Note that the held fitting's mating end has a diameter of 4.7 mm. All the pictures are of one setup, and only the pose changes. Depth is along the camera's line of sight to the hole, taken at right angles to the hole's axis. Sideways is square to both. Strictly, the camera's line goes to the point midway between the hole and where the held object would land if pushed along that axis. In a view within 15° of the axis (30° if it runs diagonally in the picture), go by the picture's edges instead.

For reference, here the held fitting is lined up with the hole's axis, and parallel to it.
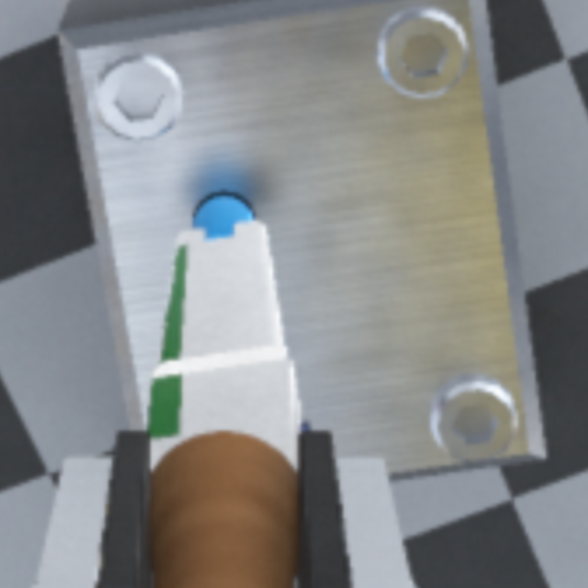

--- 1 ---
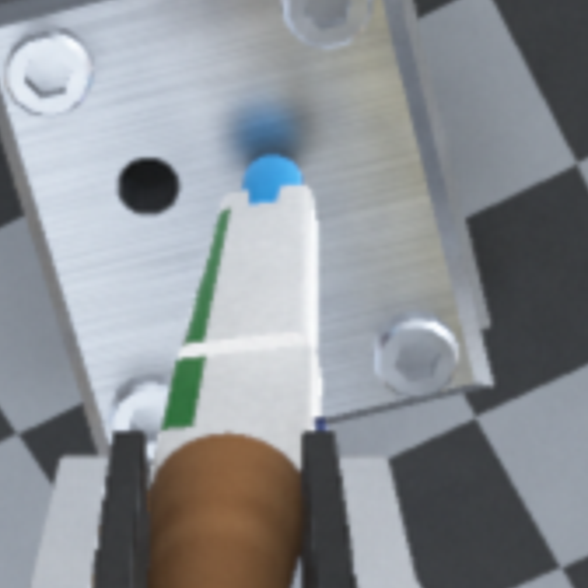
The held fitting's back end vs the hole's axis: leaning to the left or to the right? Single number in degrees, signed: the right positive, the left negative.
-5
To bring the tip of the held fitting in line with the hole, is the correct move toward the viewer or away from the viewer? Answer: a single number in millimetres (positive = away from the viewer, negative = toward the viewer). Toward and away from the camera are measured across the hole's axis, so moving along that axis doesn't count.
1.1
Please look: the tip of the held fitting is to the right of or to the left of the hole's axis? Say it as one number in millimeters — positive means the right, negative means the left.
9.7
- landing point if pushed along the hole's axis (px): [272, 173]
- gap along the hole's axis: 2.1 mm

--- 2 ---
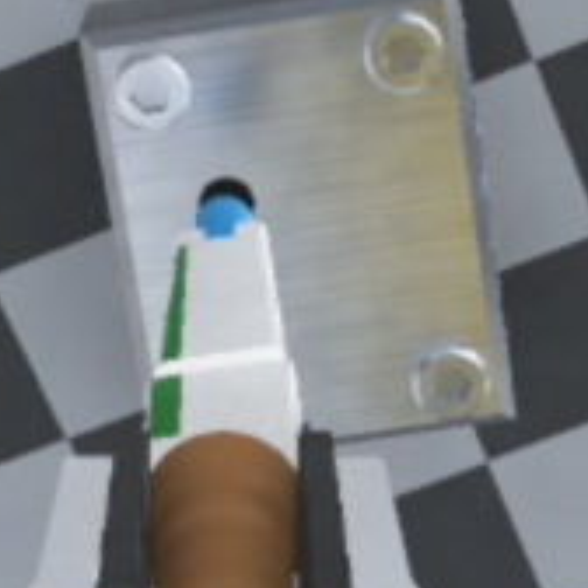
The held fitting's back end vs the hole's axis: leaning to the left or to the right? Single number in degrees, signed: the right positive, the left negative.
0
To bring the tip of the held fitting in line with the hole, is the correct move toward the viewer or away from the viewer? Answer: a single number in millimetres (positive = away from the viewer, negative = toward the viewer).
4.1
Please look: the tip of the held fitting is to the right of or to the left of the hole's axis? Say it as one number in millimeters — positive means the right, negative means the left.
-0.2
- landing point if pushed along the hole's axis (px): [223, 159]
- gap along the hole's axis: 18.4 mm

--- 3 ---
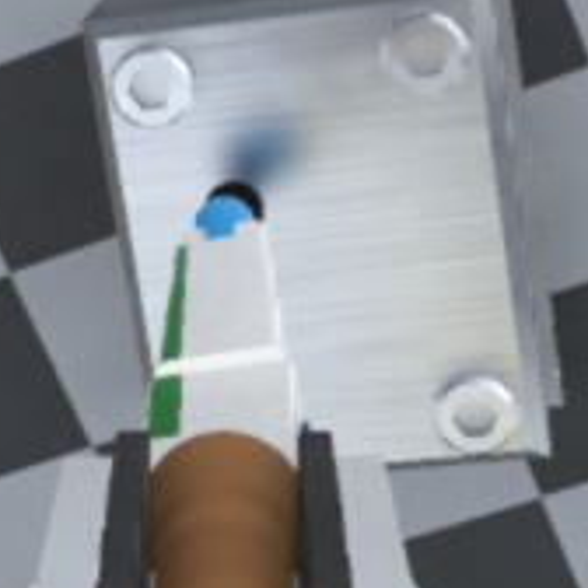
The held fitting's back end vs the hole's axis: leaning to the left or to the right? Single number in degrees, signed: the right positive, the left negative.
7
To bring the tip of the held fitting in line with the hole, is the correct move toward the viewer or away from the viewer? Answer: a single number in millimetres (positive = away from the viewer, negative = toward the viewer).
1.0
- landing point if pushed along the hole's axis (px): [235, 197]
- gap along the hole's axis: 6.9 mm

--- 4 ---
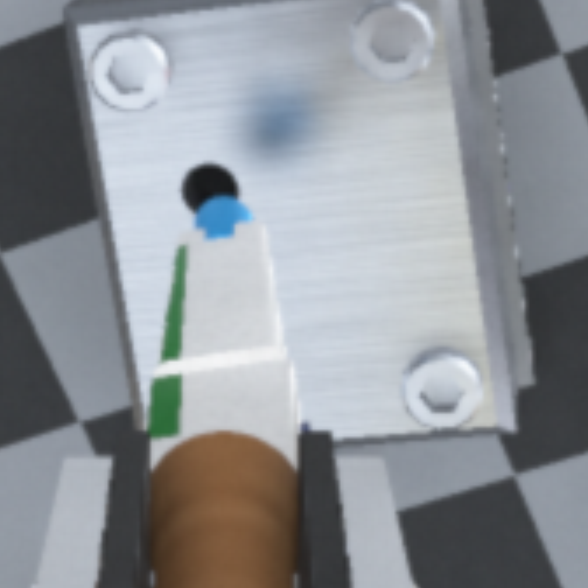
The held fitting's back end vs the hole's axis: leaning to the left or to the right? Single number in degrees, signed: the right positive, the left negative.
8
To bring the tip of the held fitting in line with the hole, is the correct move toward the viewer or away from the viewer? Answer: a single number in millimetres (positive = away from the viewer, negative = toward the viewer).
2.4
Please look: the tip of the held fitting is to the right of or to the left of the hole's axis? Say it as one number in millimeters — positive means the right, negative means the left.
2.2
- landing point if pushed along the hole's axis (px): [246, 178]
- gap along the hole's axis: 12.1 mm

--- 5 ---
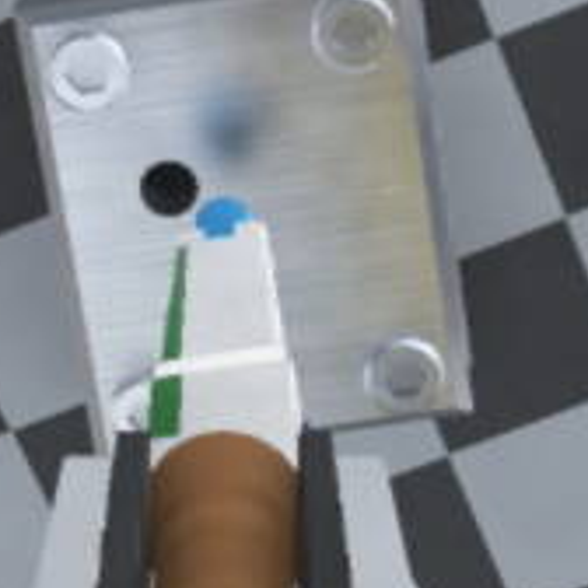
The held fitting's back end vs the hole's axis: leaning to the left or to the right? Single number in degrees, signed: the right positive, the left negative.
0
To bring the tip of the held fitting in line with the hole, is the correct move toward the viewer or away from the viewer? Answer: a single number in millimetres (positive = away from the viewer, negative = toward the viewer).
0.9
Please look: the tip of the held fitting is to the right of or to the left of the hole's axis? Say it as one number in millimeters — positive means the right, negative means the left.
4.5
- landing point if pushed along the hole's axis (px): [223, 181]
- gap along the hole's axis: 11.3 mm
